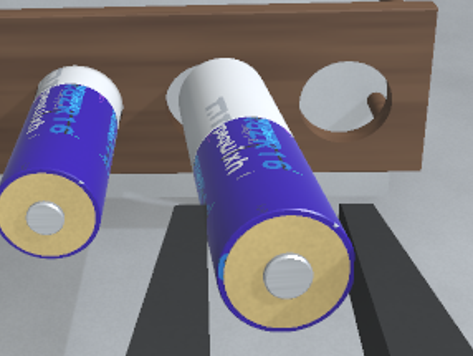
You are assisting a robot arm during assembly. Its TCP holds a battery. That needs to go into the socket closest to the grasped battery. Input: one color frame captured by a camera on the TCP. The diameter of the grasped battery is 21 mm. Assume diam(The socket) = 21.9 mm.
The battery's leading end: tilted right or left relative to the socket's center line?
Left

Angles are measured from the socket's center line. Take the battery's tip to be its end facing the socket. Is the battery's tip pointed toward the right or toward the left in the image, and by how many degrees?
Toward the left, 6°

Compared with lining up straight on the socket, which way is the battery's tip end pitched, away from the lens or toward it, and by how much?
Away from the lens, 6°

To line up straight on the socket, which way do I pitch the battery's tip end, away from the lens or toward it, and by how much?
Toward the lens, 6°

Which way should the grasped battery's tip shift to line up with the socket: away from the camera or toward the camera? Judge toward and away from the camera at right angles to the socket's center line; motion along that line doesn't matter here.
Away
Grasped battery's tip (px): x=222, y=99
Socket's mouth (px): x=210, y=104
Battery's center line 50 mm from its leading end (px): x=261, y=205
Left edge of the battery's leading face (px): x=178, y=103
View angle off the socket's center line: 29°
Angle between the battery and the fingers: 9°
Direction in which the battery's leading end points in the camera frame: [-0.06, -0.26, 0.97]
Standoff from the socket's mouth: 2 mm
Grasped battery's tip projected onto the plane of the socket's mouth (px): x=222, y=96
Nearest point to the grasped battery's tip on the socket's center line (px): x=210, y=107
